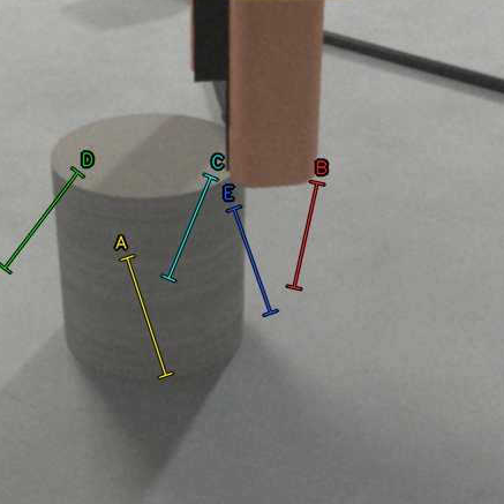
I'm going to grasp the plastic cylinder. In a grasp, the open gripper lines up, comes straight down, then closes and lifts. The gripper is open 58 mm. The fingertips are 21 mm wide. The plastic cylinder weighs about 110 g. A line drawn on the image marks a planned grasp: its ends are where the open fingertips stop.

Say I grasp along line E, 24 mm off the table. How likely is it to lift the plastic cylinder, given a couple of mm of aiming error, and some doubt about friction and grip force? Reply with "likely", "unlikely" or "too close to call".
unlikely
